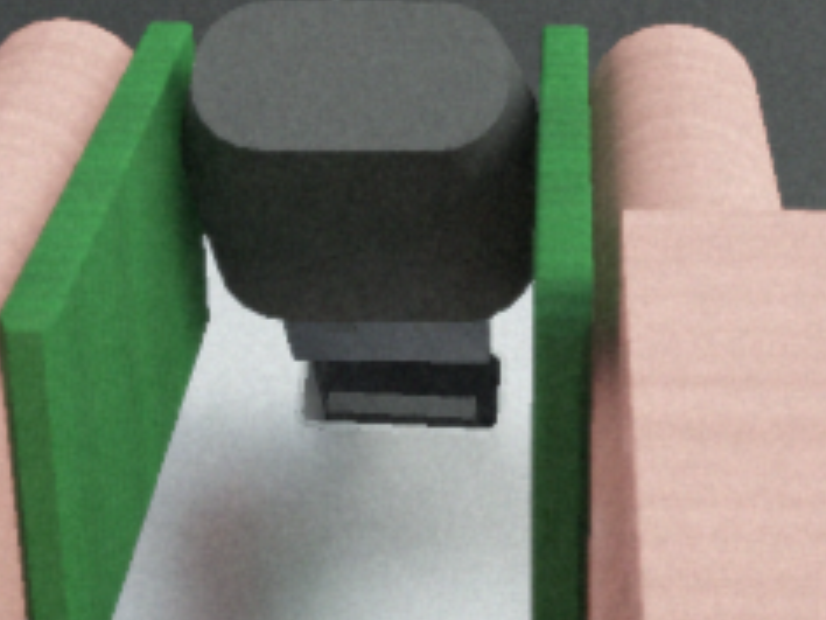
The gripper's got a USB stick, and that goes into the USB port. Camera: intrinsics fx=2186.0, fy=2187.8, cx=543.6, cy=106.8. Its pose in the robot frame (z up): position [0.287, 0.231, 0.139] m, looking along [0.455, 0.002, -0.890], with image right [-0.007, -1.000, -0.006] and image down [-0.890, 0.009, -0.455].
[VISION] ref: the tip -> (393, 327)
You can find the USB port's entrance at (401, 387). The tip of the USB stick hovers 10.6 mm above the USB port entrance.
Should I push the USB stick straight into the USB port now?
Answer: Not yet. Twist the USB stick 2° clockwise, as seen from its rear end. Then guide it straight in.
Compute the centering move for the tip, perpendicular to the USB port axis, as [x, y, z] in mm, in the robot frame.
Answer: [0.0, 0.1, 0.0]
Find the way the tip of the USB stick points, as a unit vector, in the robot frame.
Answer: [-0.02, 0.00, -1.00]
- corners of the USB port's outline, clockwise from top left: (308, 345), (501, 354), (496, 430), (300, 420)
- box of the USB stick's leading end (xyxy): [291, 292, 493, 363]
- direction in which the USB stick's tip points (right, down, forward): [0.00, 0.47, 0.88]
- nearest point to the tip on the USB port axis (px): (390, 327)
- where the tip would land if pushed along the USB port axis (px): (404, 387)
